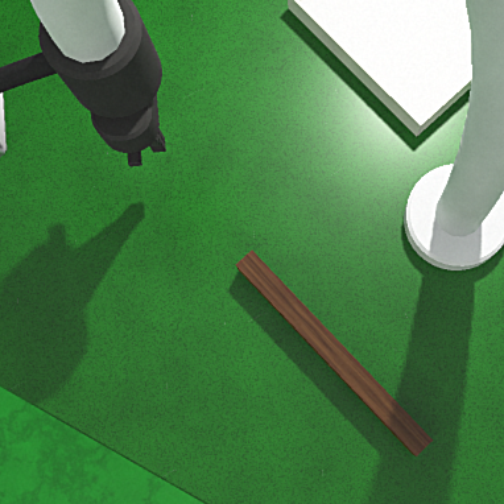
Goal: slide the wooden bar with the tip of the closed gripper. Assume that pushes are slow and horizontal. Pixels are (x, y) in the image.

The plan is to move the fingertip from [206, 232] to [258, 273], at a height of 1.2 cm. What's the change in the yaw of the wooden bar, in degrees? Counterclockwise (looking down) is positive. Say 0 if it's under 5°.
0
